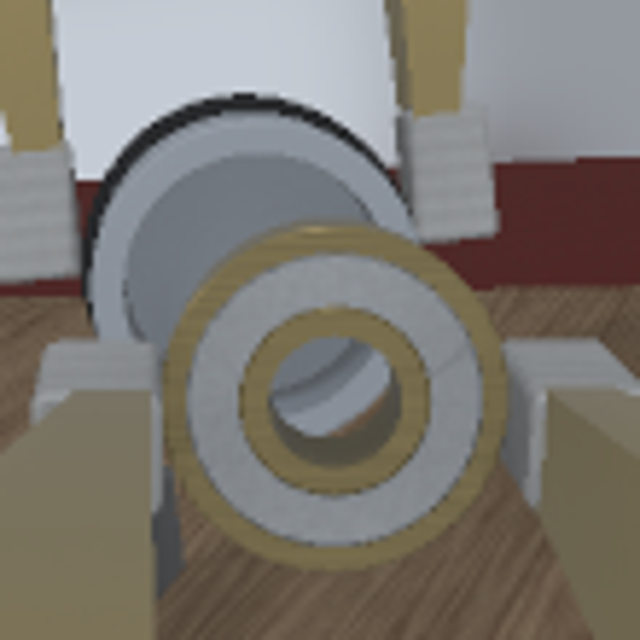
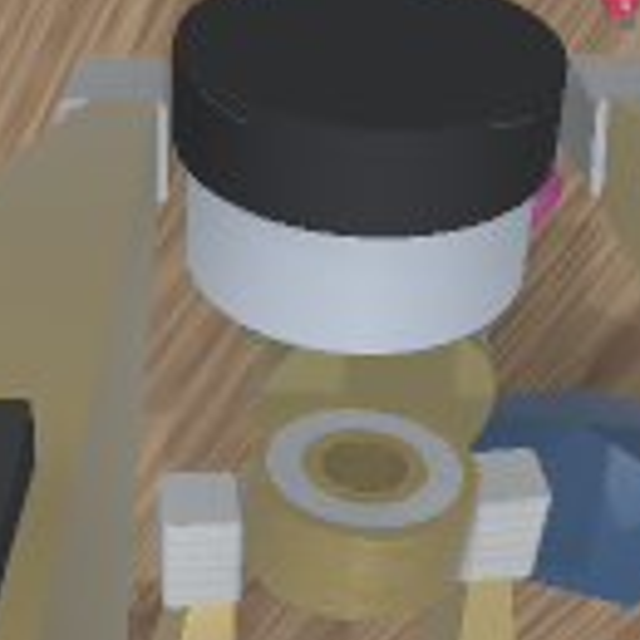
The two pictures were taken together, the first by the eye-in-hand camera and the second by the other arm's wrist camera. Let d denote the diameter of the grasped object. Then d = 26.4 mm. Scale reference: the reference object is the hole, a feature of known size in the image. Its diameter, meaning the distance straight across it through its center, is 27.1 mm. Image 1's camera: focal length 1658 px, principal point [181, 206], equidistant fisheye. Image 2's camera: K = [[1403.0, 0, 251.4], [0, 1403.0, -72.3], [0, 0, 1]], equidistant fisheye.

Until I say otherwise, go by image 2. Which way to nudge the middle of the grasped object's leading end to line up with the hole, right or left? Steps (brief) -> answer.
Leading end at [364, 465], hole at [355, 256]
Gap along the axis ≈ 30.5 mm
Pushed straight in, it lands at [386, 241]
Its miss has a component of 30.1 px right
Scale that way ≈ 9.92 px/mm
Offset = 30.1 / 9.92 = 3.0 mm
=> Left
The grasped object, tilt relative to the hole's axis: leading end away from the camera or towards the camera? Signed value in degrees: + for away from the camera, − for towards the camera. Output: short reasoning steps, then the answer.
Leading end at [364, 465]
10 mm back along its center line: [353, 531]
If it were straight, that would be at [358, 527]
The difference has a component of 4.6 px towards the camera
At about 5.78 px/mm, that's 4.6 / 5.78 = 0.8 mm
Its back end leans asin(0.8 / 10) = 5° that way, so its leading end points away from the camera
=> 5
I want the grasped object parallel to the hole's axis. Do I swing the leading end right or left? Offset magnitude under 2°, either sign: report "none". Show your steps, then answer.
Leading end at [364, 465]
10 mm back along its center line: [353, 531]
If it were straight, that would be at [358, 527]
The difference has a component of 4.2 px left
At about 8.57 px/mm, that's 4.2 / 8.57 = 0.5 mm
Its back end leans asin(0.5 / 10) = 3° that way, so its leading end points right
=> Left
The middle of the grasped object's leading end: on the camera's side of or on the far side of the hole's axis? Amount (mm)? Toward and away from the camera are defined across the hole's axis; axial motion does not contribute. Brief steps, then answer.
Leading end at [364, 465], hole at [355, 256]
Gap along the axis ≈ 30.5 mm
Pushed straight in, it lands at [386, 241]
Its miss has a component of 17.1 px away from the camera
Scale that way ≈ 5.29 px/mm
Offset = 17.1 / 5.29 = 3.2 mm
=> 3.2 mm to the far side
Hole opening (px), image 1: [258, 288]
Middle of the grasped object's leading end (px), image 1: [328, 377]
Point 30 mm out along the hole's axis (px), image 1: [283, 347]
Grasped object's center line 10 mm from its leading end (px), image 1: [334, 397]
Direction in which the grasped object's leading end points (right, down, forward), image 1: [0.04, -0.05, 1.00]
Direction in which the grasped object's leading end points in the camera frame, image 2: [0.09, -0.96, -0.26]
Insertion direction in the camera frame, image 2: [0.03, -0.94, -0.34]
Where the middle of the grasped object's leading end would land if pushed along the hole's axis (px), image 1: [295, 312]
